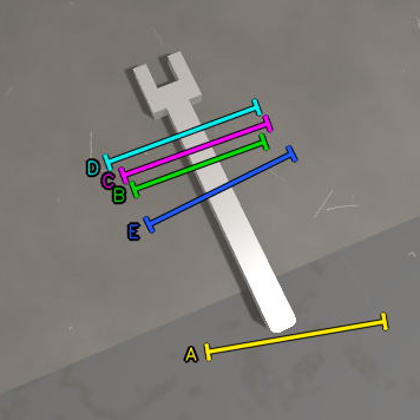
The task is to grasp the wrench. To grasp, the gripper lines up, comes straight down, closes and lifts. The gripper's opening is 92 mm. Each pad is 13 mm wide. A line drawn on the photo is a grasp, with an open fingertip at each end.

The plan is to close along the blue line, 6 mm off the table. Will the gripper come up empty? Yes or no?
No
